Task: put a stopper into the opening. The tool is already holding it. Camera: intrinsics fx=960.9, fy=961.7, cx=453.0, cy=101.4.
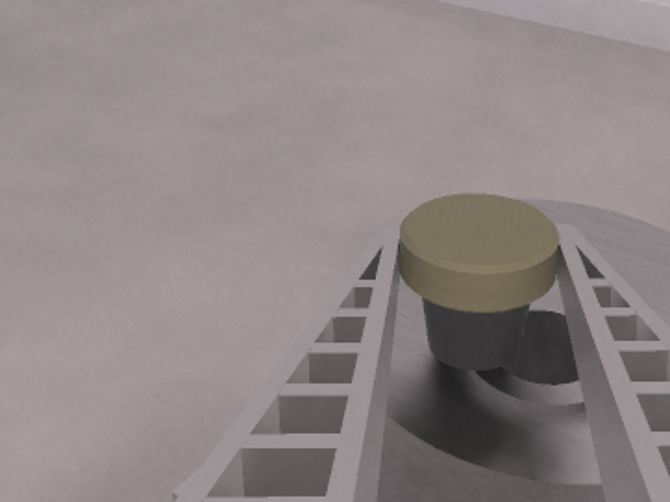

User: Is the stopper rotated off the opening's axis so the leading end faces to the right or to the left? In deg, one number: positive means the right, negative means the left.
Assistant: 1

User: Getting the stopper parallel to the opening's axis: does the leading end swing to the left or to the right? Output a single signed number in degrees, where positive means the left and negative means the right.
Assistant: 1

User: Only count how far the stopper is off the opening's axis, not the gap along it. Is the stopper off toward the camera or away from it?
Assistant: toward

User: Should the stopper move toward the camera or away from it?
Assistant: away

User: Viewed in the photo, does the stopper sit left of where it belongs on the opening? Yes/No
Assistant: Yes

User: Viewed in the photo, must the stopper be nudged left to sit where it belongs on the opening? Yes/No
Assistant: No

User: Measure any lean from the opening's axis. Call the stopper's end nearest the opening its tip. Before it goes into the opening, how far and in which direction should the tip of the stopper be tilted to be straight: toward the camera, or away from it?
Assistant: 5° away from the camera
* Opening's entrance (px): (544, 345)
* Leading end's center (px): (473, 342)
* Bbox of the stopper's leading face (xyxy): [428, 316, 519, 370]
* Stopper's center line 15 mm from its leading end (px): (477, 270)
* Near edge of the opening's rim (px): (543, 384)
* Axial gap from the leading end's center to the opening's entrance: 0.001 m
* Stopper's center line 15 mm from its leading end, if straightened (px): (479, 274)
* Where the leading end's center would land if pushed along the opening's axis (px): (473, 346)
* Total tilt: 5°
